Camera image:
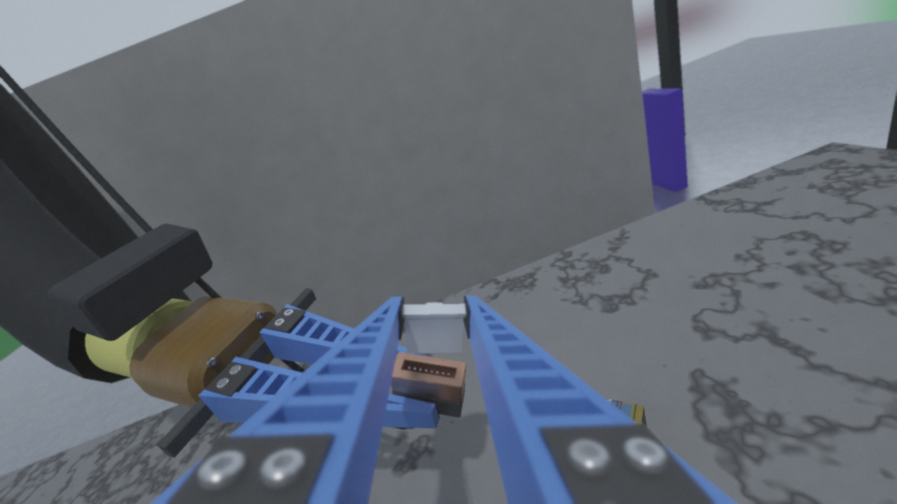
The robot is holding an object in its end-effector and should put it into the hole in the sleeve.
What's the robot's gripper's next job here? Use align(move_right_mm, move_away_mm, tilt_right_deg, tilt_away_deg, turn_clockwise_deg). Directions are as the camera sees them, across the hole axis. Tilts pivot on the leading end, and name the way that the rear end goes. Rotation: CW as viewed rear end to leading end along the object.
align(-2.4, -4.5, 0, 0, 13)
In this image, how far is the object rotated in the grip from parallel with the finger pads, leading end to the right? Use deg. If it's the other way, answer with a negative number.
0
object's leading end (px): [434, 348]
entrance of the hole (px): [428, 368]
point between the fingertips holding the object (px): [434, 309]
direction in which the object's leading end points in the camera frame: [-0.02, 0.82, 0.58]
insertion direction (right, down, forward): [-0.02, 0.82, 0.58]
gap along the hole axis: 7.5 mm
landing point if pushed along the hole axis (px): [434, 360]
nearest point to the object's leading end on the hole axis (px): [428, 357]
